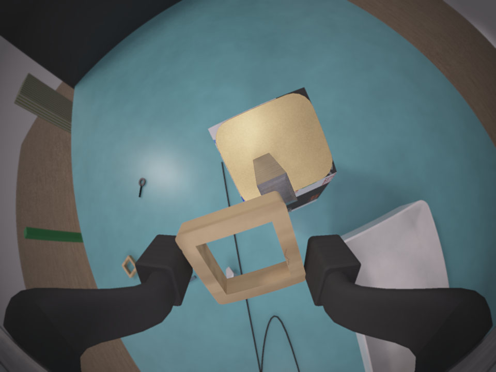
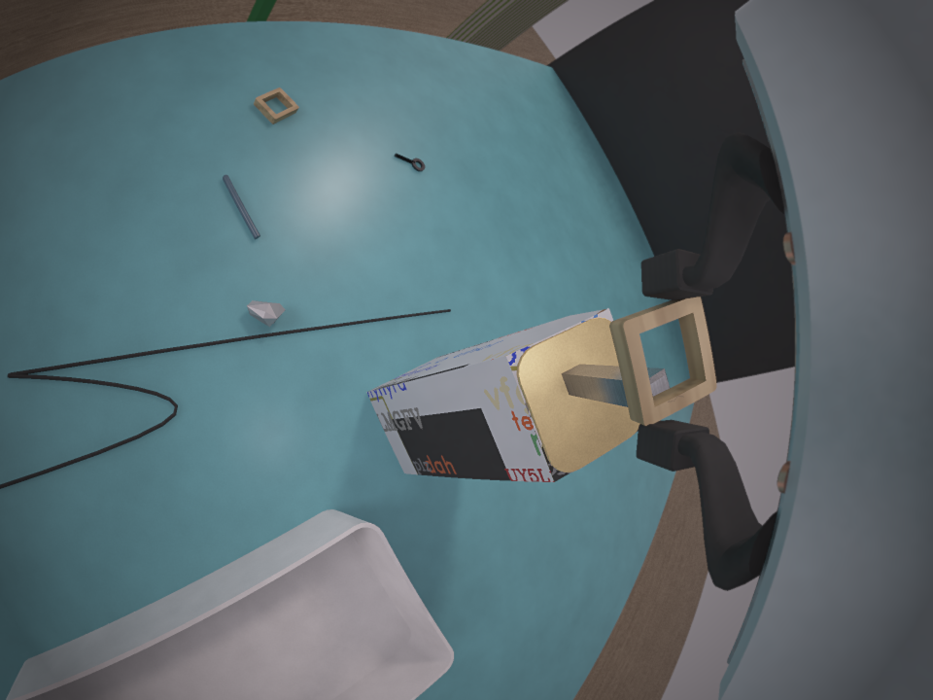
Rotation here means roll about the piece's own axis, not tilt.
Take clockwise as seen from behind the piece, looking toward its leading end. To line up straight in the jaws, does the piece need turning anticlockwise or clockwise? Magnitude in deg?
Clockwise, 20°
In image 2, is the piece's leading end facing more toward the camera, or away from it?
Away
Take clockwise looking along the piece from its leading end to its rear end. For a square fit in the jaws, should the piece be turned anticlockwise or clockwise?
Anticlockwise
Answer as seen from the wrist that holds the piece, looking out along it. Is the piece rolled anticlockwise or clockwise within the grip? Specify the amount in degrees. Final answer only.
Anticlockwise, 20°
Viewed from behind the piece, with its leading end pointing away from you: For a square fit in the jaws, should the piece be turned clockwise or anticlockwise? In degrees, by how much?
Clockwise, 20°
